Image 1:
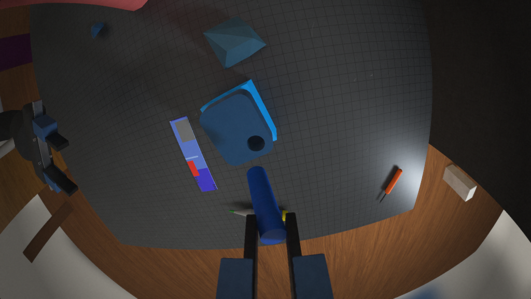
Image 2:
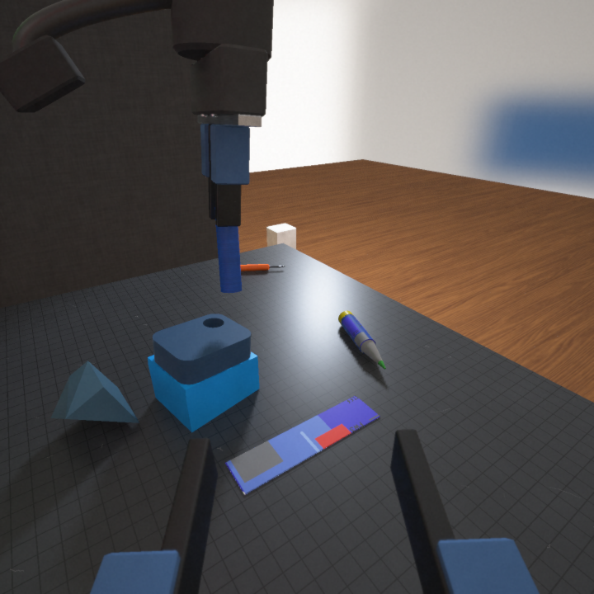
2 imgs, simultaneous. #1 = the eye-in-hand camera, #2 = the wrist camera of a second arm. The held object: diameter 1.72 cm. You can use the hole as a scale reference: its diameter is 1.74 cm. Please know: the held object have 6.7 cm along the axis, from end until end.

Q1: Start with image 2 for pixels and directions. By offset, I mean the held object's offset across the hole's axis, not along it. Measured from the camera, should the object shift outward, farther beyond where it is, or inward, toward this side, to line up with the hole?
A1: Inward

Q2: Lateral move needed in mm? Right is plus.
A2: -14.7 mm

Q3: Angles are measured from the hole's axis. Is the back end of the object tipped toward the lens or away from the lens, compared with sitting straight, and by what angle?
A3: Away from the lens, 10°

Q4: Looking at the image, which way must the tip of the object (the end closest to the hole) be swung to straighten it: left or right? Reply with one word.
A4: left

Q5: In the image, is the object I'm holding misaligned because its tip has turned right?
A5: Yes
